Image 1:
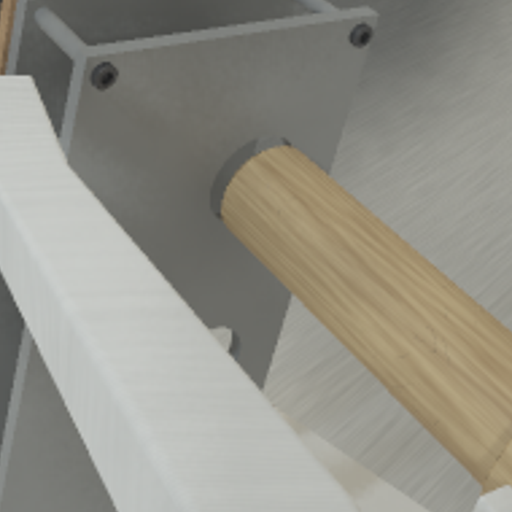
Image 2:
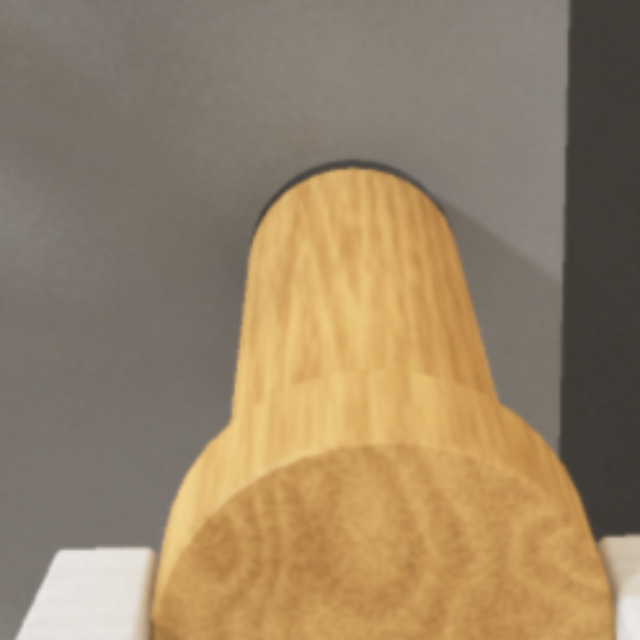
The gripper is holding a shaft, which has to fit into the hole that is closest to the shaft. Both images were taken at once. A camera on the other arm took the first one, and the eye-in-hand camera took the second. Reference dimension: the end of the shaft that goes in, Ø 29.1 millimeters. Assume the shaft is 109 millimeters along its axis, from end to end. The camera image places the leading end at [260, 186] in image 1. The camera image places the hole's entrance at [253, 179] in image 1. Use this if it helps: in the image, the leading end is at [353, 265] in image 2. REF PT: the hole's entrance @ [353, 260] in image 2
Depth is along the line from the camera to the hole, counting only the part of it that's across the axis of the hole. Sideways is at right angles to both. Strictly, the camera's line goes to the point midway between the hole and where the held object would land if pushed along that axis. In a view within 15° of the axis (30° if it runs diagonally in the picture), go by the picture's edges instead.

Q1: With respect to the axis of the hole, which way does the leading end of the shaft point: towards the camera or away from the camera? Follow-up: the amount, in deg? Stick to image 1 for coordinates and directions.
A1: 0.0 degrees
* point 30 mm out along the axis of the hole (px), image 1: [327, 249]
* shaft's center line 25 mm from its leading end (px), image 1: [322, 244]
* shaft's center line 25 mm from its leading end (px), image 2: [358, 323]
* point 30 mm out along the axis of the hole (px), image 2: [358, 329]
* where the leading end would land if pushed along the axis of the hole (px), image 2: [353, 259]
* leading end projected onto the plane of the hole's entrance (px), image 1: [253, 179]
